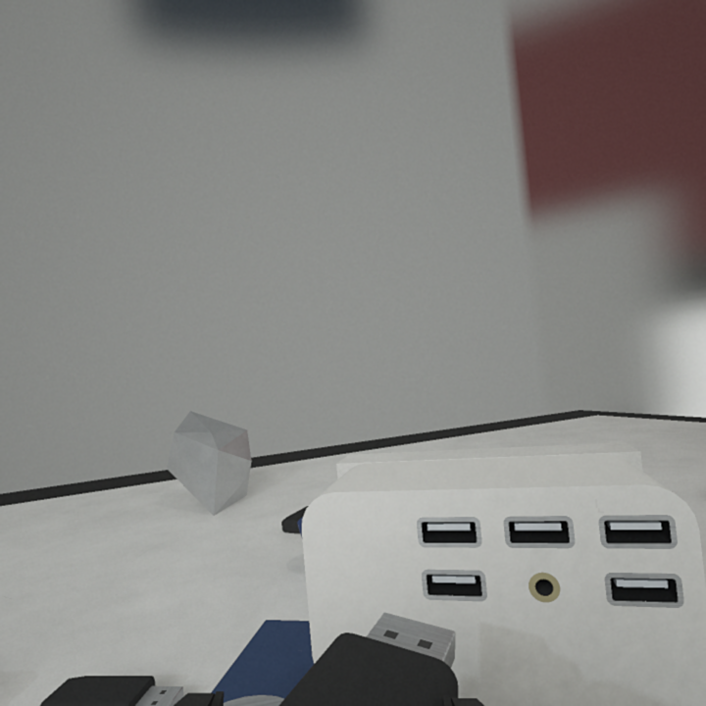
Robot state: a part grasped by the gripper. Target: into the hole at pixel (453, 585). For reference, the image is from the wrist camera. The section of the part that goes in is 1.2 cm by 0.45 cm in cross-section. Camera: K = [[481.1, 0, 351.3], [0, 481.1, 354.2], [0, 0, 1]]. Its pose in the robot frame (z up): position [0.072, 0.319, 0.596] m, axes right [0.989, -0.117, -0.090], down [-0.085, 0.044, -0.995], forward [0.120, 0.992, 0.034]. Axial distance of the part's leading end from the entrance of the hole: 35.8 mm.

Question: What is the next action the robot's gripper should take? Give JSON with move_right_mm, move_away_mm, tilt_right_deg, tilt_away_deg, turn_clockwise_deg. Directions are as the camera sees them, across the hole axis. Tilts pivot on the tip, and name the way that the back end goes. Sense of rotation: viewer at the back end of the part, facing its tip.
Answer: {"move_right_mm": 5.0, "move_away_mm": 7.1, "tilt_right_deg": 10, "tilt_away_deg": -2, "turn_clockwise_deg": -7}
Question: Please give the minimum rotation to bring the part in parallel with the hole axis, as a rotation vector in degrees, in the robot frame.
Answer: [1, 0, 10]
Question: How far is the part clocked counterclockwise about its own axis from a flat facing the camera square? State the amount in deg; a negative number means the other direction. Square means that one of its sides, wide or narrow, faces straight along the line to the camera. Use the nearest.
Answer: +25
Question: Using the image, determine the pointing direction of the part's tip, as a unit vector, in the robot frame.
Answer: [0.52, 0.85, -0.01]
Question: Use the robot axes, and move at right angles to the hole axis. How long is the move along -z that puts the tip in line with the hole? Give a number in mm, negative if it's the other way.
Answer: +8.2
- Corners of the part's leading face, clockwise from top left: (383, 611), (456, 630), (455, 659), (382, 638)
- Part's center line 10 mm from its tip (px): (397, 671)
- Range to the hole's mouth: 12.5 cm
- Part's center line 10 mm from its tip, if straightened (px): (409, 673)
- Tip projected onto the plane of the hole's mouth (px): (436, 549)
